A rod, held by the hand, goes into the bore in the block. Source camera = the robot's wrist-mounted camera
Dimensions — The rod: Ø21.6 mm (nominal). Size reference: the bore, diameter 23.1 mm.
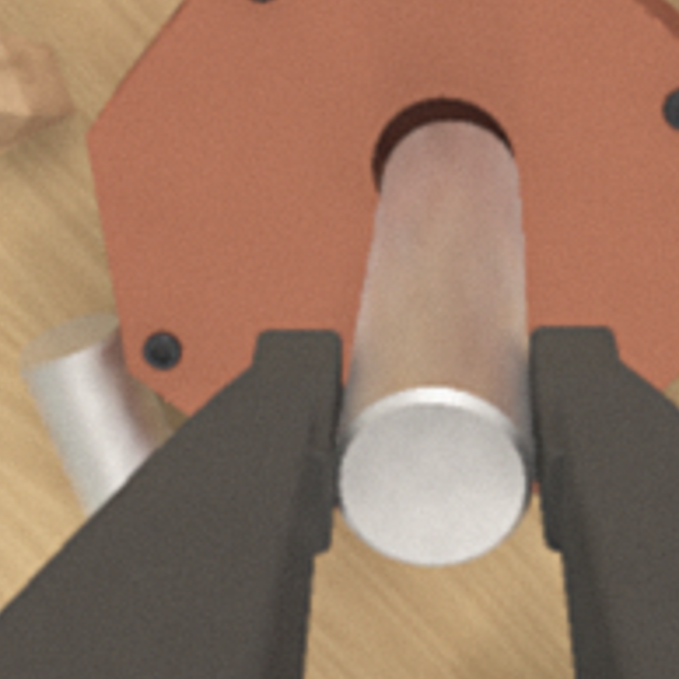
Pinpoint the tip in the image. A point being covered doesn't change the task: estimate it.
(451, 185)
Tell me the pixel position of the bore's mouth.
(443, 166)
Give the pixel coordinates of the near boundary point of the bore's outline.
(443, 97)
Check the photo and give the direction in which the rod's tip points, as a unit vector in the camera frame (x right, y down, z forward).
[0.05, -0.42, 0.91]
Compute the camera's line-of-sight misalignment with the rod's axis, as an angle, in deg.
19°
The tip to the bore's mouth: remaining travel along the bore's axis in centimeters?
0.5 cm
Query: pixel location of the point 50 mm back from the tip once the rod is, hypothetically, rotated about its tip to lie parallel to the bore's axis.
(452, 311)
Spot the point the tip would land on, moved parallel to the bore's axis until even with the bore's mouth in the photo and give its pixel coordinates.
(451, 174)
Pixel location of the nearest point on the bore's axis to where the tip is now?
(442, 177)
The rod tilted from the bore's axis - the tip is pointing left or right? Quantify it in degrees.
right, 1°
